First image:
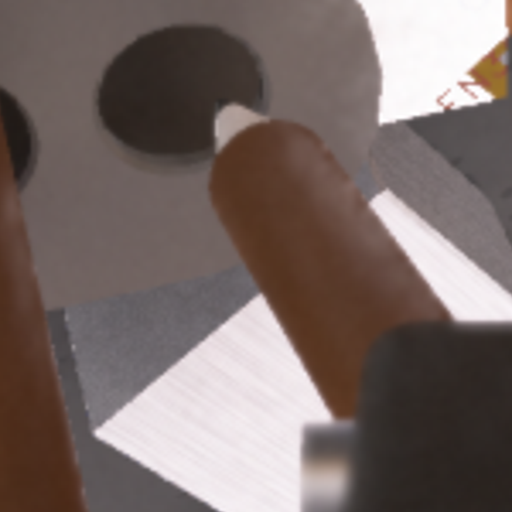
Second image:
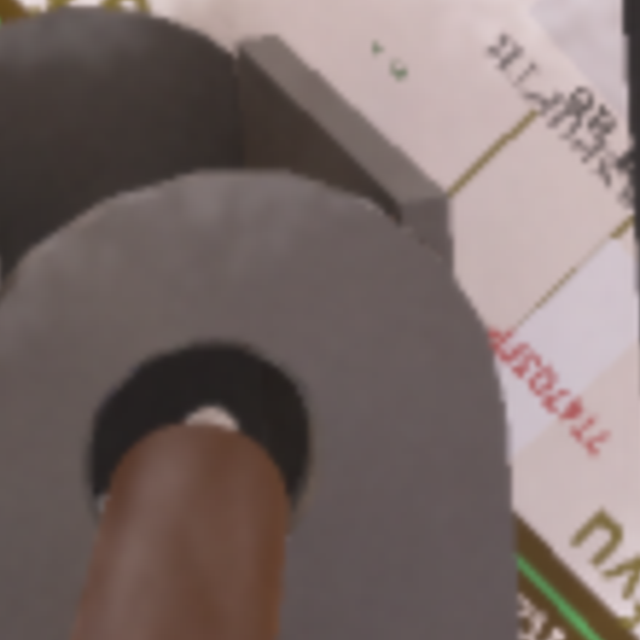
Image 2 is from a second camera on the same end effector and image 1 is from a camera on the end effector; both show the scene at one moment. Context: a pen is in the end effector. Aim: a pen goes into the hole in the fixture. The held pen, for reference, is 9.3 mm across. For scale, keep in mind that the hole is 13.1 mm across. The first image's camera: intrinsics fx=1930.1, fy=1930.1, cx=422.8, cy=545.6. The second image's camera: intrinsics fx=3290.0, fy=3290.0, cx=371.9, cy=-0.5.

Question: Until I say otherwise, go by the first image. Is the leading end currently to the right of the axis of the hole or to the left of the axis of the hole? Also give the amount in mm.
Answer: 2.8 mm right
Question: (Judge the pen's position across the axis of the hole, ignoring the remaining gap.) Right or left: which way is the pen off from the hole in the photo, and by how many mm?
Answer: Right, 2.8 mm
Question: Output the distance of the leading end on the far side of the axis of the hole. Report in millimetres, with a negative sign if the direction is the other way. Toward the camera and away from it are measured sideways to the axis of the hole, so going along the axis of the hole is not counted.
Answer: 1.1
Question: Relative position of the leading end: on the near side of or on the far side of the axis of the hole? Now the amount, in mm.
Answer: 1.1 mm to the far side
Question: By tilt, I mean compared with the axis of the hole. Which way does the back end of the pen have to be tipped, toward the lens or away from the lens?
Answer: Away from the lens
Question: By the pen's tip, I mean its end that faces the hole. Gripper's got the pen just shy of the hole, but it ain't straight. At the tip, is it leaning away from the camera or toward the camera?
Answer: Away
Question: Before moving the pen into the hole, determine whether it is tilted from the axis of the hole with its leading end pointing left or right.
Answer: left
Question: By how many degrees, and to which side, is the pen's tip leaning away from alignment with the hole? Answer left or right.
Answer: 5 degrees, left
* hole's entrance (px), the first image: (182, 101)
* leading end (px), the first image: (221, 103)
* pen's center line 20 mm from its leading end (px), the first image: (283, 198)
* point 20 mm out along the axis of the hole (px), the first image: (235, 263)
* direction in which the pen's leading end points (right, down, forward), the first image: [-0.30, -0.52, 0.80]
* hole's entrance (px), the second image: (204, 458)
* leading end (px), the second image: (214, 409)
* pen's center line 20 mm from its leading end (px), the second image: (194, 529)
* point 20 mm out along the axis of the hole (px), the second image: (289, 592)
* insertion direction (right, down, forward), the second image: [-0.26, -0.21, 0.94]
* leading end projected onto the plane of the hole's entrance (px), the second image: (213, 407)
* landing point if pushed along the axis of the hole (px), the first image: (220, 101)
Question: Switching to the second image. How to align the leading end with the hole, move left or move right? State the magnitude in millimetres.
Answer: 0.5 mm left
